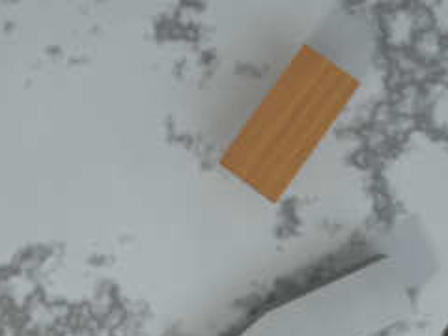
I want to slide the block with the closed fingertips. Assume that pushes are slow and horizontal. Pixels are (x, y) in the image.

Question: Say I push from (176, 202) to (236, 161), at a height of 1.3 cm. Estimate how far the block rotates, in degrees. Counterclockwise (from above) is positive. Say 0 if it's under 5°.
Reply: 0
